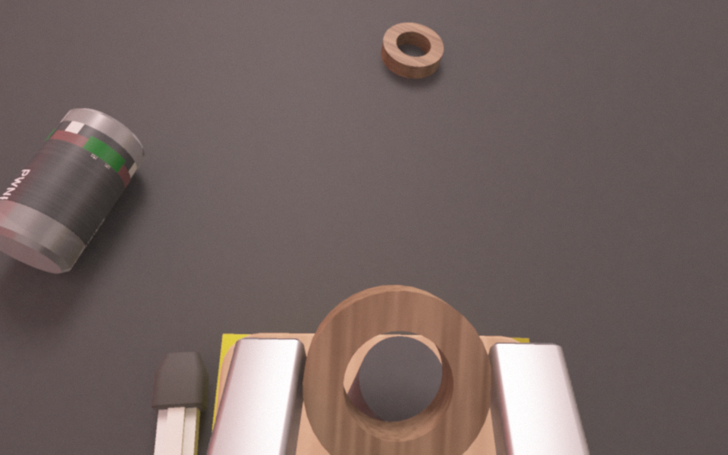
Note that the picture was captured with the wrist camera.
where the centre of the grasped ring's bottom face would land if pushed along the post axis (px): (384, 382)
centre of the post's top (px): (402, 378)
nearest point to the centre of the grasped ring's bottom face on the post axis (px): (411, 368)
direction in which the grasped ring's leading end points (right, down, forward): [-0.07, -0.01, 1.00]
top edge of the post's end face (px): (401, 335)
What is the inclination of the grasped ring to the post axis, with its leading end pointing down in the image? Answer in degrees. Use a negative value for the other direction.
-29
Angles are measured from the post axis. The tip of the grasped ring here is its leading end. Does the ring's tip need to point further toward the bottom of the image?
Yes
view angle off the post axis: 16°
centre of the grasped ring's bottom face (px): (392, 371)
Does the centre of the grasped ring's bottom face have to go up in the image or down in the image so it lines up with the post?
up
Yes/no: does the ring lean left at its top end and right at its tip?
yes
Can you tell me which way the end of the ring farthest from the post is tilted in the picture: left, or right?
Left
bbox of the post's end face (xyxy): [359, 336, 445, 424]
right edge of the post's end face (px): (445, 379)
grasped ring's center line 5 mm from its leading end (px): (396, 380)
